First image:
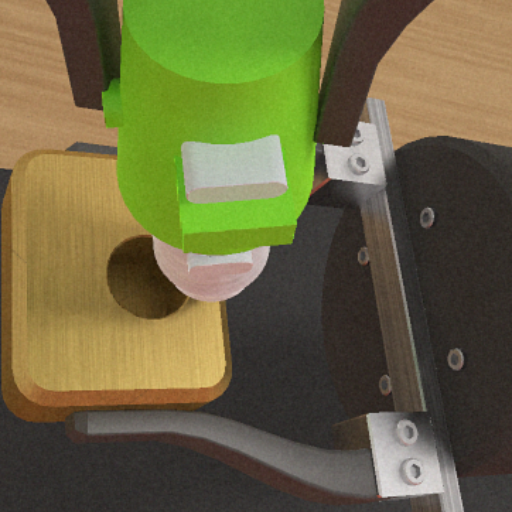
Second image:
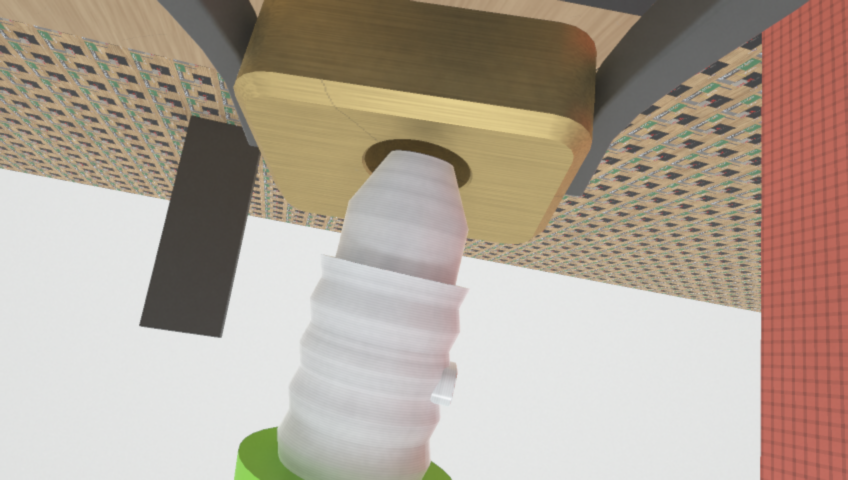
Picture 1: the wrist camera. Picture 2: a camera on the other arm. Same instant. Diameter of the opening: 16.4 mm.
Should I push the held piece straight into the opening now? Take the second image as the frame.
Not yet. Swing the held piece's tail end 3° right and 19° toward the camera, pivoting on its tip. Move the held piece 10.5 mm away from the camera. Then slide it straight in.
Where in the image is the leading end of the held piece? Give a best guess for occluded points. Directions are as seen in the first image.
(209, 276)
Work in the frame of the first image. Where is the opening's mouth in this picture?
(150, 276)
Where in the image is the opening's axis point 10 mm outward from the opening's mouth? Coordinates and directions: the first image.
(166, 257)
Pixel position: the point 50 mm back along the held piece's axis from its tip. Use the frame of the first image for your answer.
(217, 130)
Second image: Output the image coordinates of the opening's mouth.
(416, 170)
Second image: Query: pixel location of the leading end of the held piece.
(421, 160)
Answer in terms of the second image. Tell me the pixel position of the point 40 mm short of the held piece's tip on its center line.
(351, 458)
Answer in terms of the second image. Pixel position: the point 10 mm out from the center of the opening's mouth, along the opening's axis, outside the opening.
(405, 229)
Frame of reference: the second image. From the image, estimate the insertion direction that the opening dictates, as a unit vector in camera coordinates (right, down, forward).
[0.16, -0.91, 0.38]
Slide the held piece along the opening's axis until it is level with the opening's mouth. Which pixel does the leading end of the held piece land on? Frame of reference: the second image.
(426, 133)
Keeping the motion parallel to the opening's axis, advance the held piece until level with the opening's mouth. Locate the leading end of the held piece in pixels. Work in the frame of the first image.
(202, 283)
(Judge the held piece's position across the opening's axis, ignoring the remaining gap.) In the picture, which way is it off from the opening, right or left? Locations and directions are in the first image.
right
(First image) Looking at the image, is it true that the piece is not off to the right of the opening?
No
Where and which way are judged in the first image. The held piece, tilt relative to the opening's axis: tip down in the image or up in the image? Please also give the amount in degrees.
down, 2°
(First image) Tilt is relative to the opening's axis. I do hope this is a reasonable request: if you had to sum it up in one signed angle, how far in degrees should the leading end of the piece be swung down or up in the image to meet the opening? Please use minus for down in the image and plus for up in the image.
+2°
